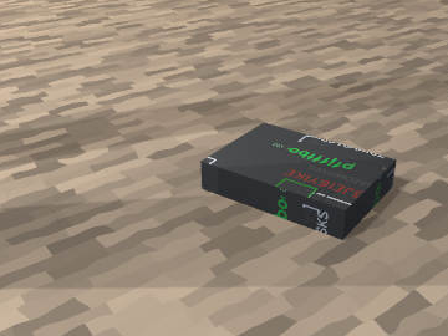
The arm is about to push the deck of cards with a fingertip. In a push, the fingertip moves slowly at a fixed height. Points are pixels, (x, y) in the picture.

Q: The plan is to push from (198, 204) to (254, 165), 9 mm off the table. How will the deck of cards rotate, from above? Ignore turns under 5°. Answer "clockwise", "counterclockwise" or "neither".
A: clockwise
